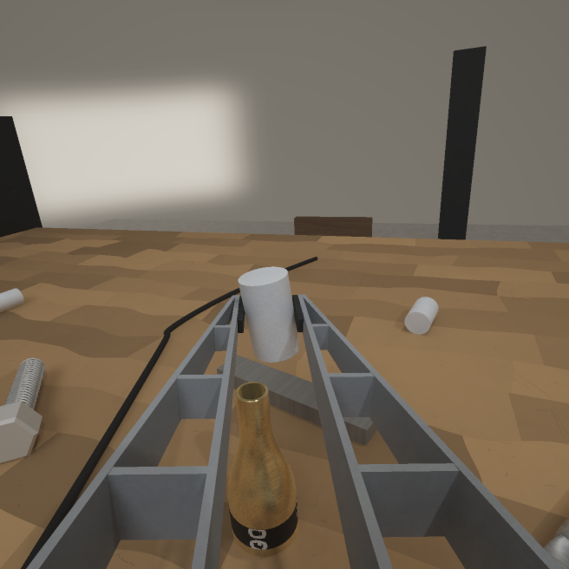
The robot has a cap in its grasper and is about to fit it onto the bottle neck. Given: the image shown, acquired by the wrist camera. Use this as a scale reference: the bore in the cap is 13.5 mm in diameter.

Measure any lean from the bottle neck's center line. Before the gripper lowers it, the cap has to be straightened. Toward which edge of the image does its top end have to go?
Right

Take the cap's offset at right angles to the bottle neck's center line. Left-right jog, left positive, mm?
10.4 mm

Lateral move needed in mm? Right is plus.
-10.4 mm

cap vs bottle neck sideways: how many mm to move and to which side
10.4 mm, left

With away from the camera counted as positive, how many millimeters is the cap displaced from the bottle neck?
16.9 mm

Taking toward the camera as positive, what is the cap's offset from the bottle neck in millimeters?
-16.9 mm
